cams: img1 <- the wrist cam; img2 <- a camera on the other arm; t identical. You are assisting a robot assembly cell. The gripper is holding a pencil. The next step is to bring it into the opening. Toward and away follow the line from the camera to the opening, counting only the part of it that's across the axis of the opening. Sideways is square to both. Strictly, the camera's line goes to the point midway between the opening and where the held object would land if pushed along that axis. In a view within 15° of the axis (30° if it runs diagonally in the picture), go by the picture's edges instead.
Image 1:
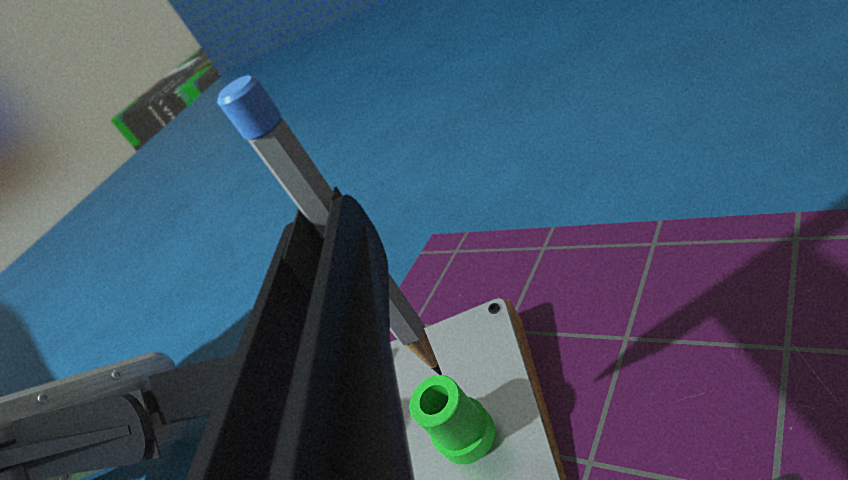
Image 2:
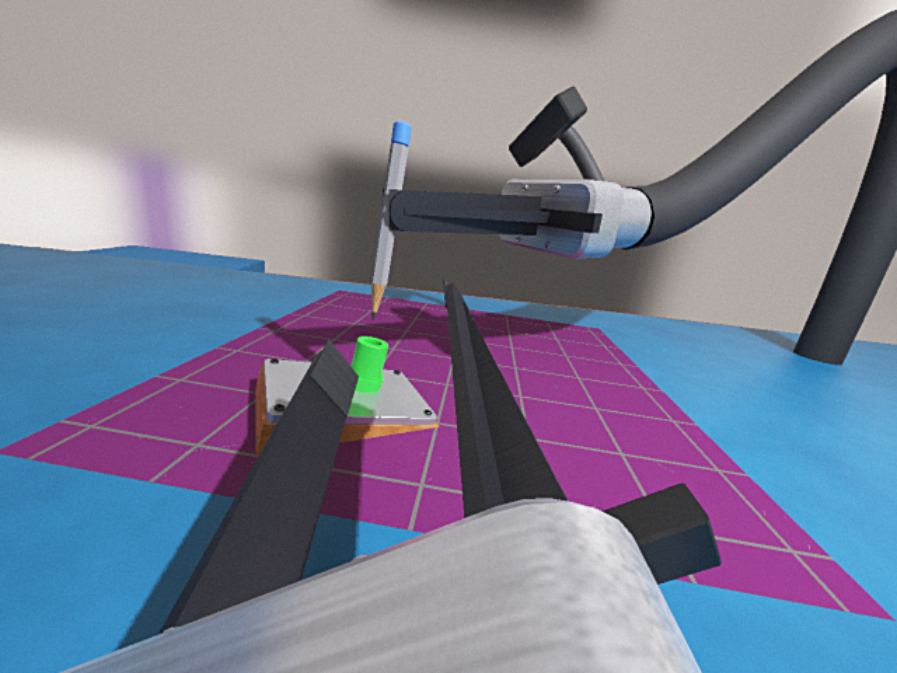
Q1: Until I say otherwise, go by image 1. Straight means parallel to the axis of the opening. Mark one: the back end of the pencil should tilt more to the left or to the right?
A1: left

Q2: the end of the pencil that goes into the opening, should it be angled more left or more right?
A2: right

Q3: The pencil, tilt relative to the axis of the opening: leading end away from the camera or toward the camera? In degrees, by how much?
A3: Toward, 3 deg

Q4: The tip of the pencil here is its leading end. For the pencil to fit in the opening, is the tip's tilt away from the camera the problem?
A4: No
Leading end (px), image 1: (440, 374)
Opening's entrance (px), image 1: (433, 399)
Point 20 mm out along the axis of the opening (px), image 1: (408, 372)
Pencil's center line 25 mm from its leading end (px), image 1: (409, 330)
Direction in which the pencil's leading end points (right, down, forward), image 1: [0.42, 0.69, 0.59]
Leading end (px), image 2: (373, 320)
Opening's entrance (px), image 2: (373, 342)
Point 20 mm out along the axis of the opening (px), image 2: (380, 312)
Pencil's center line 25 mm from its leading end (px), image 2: (378, 282)
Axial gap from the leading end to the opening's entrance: 11.7 mm
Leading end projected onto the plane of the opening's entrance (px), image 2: (368, 337)
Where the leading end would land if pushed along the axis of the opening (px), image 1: (454, 389)
